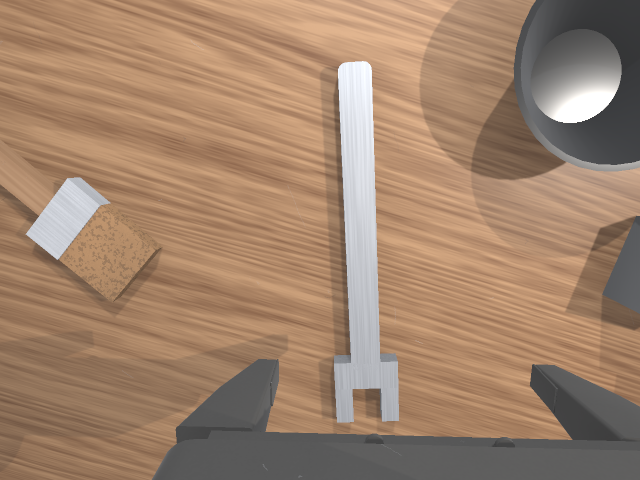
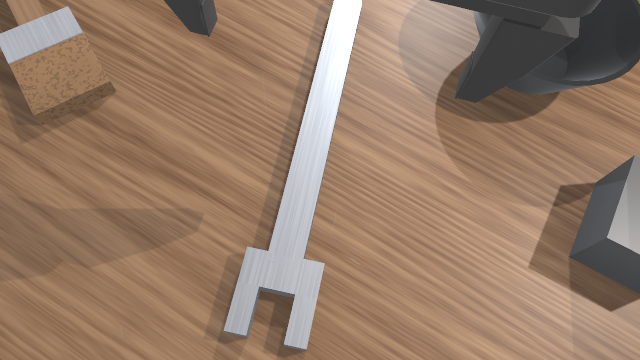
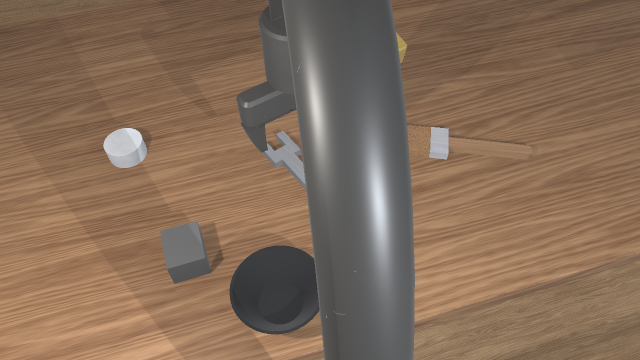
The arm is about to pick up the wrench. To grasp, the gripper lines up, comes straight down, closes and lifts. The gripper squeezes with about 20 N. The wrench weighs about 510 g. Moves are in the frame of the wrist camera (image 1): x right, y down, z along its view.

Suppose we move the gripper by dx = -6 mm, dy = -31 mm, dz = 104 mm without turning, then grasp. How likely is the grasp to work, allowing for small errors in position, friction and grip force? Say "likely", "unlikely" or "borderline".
borderline
